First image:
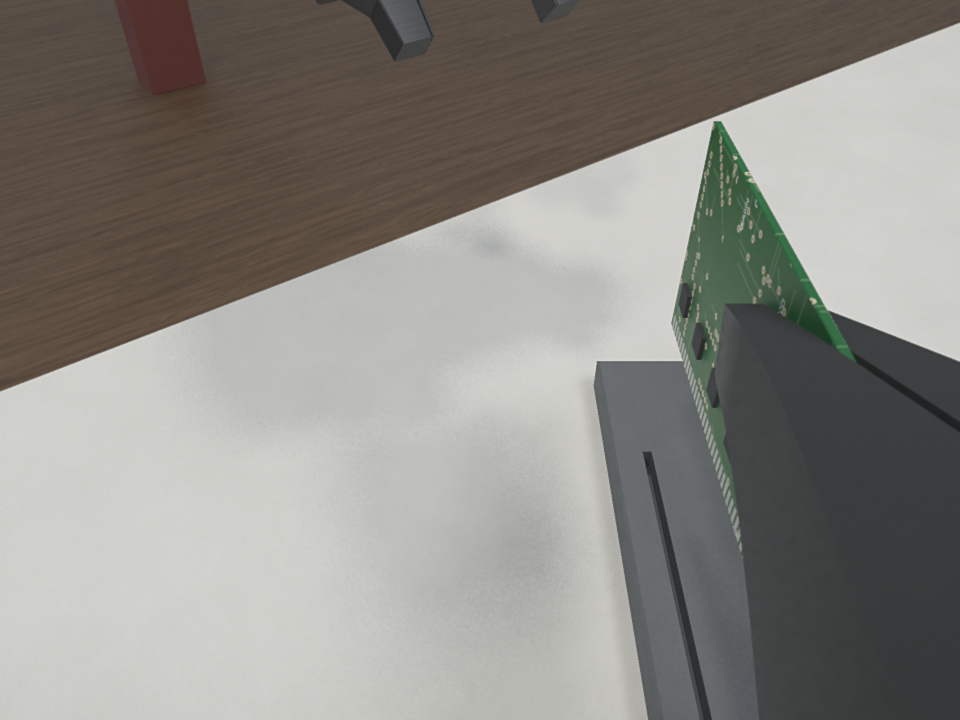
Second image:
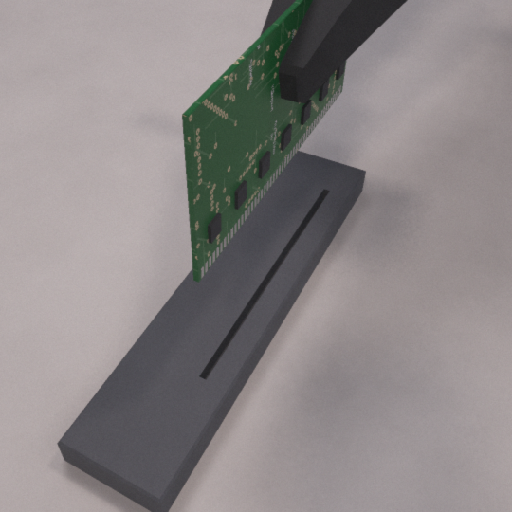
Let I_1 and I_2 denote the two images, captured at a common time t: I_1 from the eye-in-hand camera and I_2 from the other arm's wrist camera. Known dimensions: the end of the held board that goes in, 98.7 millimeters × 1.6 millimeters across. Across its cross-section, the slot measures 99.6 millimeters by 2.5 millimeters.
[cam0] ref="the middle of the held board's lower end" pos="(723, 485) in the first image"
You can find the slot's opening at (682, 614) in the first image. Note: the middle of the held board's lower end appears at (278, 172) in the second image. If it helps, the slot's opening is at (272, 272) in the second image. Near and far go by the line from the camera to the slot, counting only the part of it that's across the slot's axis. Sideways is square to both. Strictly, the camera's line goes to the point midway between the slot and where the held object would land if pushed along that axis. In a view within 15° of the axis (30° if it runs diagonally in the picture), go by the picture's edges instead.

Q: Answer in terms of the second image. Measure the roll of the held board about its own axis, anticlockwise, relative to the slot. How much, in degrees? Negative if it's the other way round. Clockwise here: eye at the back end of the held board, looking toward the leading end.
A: 0

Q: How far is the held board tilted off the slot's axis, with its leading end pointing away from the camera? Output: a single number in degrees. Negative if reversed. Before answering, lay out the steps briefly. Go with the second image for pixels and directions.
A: Leading end at (278, 172)
50 mm back along its center line: (289, 12)
If it were straight, that would be at (289, 12)
The difference has a component of 0.0 px further from the camera
At about 1.92 px/mm, that's 0.0 / 1.92 = 0.0 mm
Its back end leans asin(0.0 / 50) = 0° that way
Answer: 0

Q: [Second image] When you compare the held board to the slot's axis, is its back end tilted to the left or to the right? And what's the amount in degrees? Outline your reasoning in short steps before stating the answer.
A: Leading end at (278, 172)
50 mm back along its center line: (289, 12)
If it were straight, that would be at (289, 12)
The difference has a component of 0.0 px to the right
At about 4.14 px/mm, that's 0.0 / 4.14 = 0.0 mm
Its back end leans asin(0.0 / 50) = 0° that way
Answer: 0 degrees
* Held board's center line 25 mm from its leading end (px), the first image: (754, 389)
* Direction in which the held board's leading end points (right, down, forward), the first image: [0.00, 0.75, 0.66]
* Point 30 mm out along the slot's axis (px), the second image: (276, 209)
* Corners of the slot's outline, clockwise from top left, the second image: (322, 191), (328, 193), (208, 375), (201, 372)
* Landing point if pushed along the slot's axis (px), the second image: (272, 272)
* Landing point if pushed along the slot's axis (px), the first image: (682, 612)

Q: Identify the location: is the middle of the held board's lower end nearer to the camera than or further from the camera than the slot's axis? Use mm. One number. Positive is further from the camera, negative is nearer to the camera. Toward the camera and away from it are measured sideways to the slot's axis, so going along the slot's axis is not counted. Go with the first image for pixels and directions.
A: +0.3
